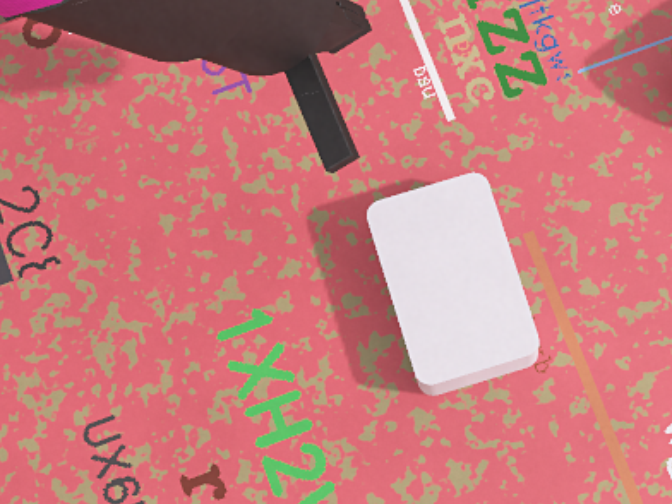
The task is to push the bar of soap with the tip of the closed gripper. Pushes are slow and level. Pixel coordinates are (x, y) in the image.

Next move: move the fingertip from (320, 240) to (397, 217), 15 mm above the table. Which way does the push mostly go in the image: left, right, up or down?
right

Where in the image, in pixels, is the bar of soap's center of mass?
(453, 284)

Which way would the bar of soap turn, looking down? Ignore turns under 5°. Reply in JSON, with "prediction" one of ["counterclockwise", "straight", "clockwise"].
{"prediction": "clockwise"}
